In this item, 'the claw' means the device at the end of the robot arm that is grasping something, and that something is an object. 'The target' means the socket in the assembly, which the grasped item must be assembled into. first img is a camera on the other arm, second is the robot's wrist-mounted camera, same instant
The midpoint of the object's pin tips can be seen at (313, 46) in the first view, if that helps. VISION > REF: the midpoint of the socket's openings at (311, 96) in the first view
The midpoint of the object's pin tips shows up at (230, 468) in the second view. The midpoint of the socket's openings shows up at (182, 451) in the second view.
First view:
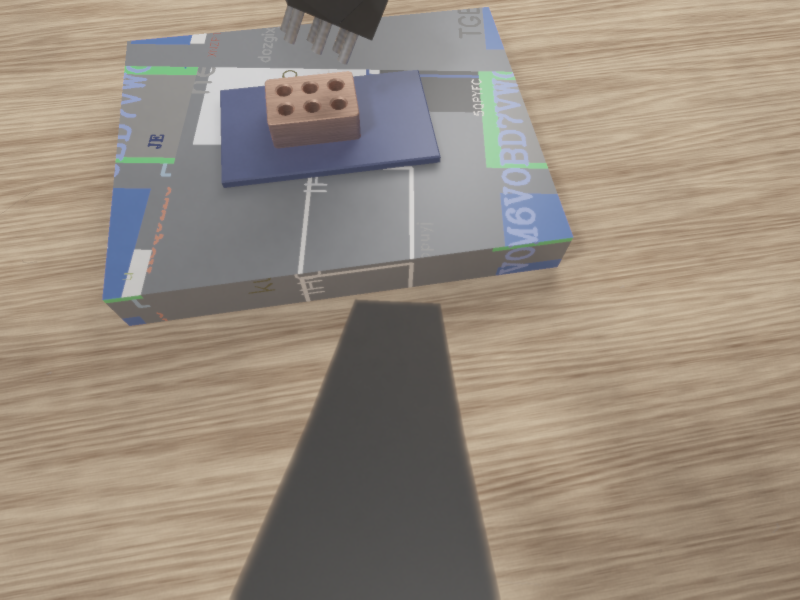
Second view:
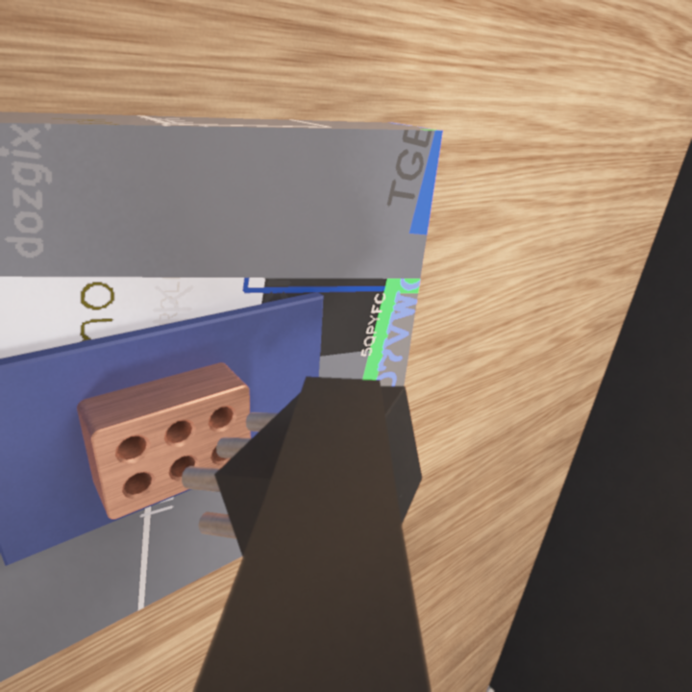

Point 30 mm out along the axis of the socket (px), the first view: (301, 38)
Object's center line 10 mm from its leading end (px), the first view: (322, 23)
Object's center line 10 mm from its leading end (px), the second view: (264, 471)
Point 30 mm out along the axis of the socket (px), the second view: (231, 524)
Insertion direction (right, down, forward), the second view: [-0.60, -0.41, 0.68]
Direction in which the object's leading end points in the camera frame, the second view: [-0.90, 0.05, 0.44]
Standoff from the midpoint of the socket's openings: 20.3 mm
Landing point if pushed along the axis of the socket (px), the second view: (196, 424)
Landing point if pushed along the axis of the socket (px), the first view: (319, 84)
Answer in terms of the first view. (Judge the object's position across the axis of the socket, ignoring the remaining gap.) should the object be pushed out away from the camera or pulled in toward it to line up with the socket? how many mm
pulled in toward the camera, 6.9 mm
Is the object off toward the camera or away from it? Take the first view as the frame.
away
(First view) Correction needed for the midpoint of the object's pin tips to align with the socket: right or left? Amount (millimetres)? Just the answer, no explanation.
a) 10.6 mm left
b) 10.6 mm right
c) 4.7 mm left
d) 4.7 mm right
c
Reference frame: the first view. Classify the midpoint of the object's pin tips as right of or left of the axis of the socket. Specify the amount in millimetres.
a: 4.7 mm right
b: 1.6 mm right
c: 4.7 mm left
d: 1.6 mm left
a
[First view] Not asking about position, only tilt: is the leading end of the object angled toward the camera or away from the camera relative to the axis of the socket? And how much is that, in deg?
Toward, 20.5 deg
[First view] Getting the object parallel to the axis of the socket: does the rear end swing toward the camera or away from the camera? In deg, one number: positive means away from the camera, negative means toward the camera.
-20.5
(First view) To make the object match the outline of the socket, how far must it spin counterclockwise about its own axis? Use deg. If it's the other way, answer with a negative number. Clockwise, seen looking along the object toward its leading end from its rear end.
-2.6
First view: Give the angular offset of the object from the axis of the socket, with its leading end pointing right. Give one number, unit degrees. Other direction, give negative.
-28.7
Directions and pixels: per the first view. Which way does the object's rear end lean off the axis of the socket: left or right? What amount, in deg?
Right, 28.7 deg
